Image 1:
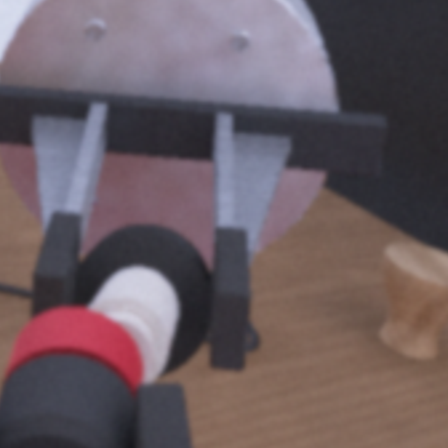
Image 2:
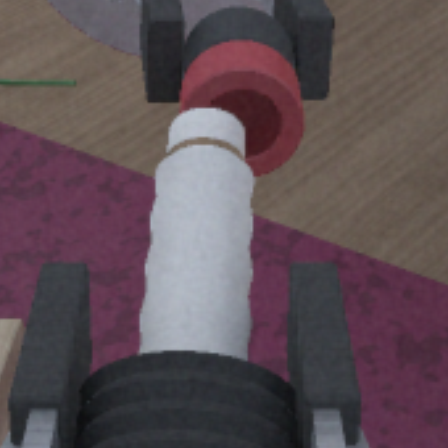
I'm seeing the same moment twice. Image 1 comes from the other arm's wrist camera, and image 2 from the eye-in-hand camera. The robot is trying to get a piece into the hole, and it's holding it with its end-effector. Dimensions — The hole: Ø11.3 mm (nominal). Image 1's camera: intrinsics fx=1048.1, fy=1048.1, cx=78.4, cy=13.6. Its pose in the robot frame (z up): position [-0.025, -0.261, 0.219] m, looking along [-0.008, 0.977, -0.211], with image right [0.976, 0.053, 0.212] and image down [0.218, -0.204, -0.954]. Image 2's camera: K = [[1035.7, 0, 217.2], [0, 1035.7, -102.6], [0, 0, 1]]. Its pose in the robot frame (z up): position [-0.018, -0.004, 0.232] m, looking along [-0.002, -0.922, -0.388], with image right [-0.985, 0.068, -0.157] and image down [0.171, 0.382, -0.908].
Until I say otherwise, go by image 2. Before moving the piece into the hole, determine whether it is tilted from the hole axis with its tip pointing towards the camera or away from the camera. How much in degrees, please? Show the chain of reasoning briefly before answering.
If it were straight, the piece would be seen about 30° from end-on
It's seen about 52° from end-on
Its tail end leans 52 - 30 = 22° away from the camera, so its tip points towards the camera
Answer: towards, 22°
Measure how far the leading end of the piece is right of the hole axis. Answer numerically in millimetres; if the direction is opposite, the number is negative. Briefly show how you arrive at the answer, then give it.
Tip at [207, 131], hole at [242, 125]
Gap along the axis ≈ 2.1 mm
Pushed straight in, it lands at [207, 124]
Its miss has a component of 34.5 px left
Scale that way ≈ 6.87 px/mm
Offset = 34.5 / 6.87 = 5.0 mm
Answer: -5.0
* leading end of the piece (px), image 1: [115, 357]
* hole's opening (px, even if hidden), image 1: [77, 363]
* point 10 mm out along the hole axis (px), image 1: [85, 322]
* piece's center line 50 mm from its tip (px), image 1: [144, 293]
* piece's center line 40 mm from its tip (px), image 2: [189, 413]
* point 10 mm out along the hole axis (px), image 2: [244, 162]
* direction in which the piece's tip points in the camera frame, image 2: [0.04, -0.63, 0.78]
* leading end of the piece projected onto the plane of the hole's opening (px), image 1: [114, 366]
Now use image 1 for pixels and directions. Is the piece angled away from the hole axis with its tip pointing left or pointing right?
left
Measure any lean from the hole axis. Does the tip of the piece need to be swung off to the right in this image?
Yes.
